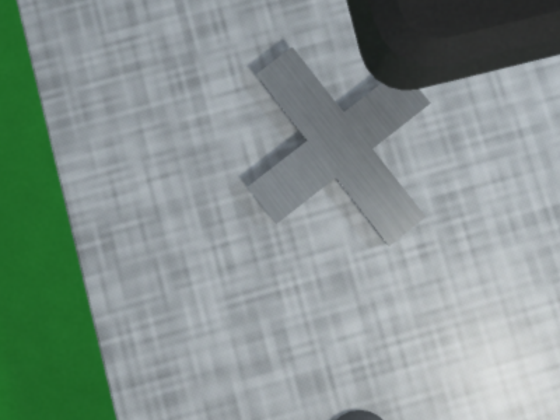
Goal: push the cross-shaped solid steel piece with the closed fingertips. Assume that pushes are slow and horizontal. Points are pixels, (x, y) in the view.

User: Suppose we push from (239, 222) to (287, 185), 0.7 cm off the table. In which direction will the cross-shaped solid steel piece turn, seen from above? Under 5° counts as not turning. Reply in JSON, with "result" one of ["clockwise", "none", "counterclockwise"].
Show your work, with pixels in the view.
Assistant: In the view, it goes mostly right.
The center of mass is at (339, 145).
The push's line passes through the center of mass.
Pushing right, through the center of mass, slides it with almost no turn.
Answer: {"result": "none"}
